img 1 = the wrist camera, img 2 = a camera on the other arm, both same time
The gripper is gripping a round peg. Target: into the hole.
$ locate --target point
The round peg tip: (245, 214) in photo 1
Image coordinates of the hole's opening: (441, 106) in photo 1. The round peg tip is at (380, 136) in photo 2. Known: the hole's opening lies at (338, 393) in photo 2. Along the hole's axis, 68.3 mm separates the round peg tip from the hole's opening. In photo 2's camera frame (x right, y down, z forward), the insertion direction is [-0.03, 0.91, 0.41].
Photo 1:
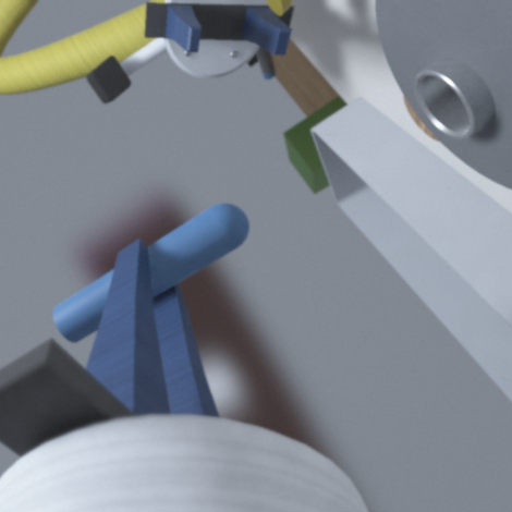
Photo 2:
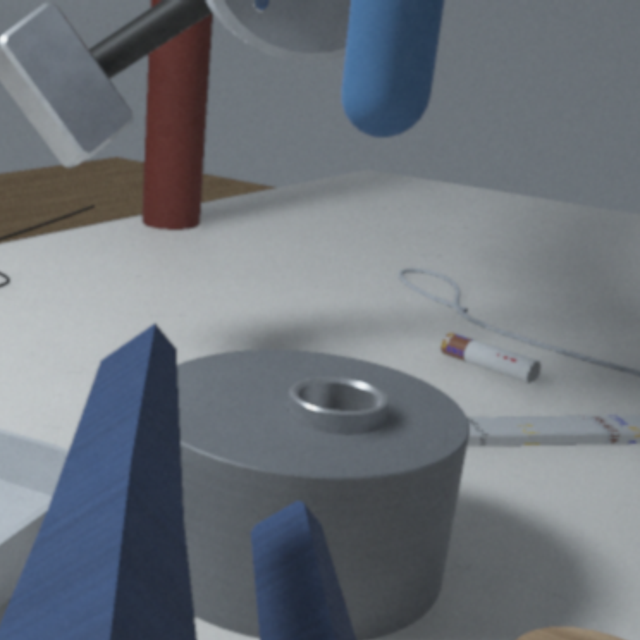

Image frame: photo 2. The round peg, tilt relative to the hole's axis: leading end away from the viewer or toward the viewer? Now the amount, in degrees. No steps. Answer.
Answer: 0°
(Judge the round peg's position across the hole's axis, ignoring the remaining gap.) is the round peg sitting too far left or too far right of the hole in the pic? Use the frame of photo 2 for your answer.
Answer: too far right
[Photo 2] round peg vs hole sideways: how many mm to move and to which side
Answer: 2 mm, left
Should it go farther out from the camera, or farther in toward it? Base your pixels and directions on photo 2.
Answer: Farther out from the camera, 8 mm.
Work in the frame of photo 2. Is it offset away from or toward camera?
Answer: Toward
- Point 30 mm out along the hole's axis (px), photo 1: (349, 162)
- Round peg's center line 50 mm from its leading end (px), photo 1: (143, 276)
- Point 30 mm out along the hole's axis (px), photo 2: (352, 285)
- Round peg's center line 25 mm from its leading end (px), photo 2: (394, 21)
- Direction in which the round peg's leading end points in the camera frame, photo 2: [-0.02, 0.91, 0.41]
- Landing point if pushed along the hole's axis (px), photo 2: (345, 406)
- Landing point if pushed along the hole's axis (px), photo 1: (425, 103)
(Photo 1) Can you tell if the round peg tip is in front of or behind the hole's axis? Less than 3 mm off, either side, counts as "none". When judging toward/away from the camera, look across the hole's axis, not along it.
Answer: Behind
